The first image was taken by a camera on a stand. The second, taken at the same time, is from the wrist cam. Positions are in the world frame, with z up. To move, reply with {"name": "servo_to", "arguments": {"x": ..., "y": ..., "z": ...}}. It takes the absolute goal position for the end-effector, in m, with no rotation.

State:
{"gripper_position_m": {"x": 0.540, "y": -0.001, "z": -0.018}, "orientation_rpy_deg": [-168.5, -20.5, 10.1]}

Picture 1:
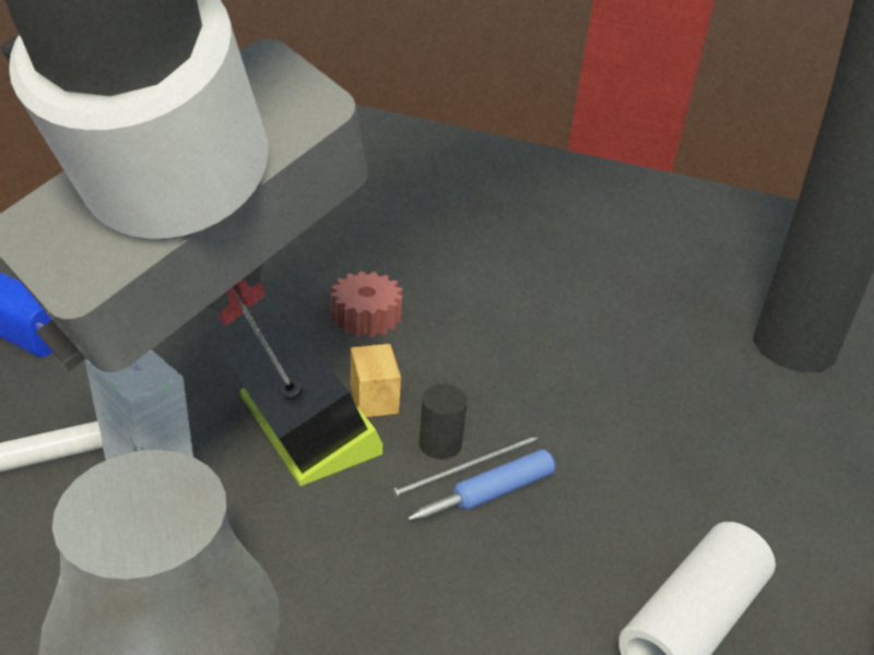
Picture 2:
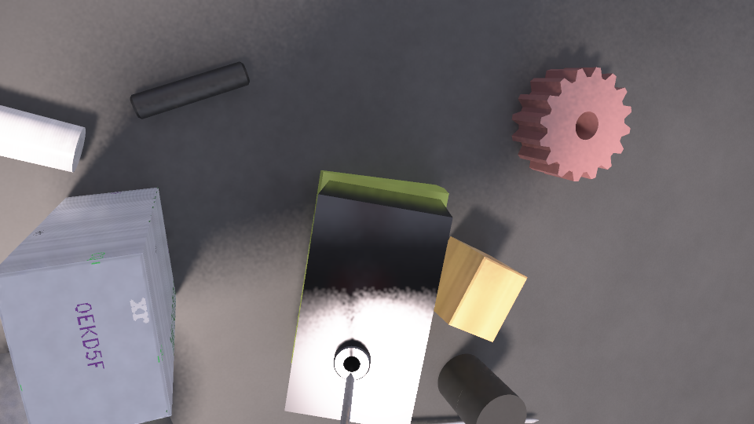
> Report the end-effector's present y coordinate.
-0.001 m
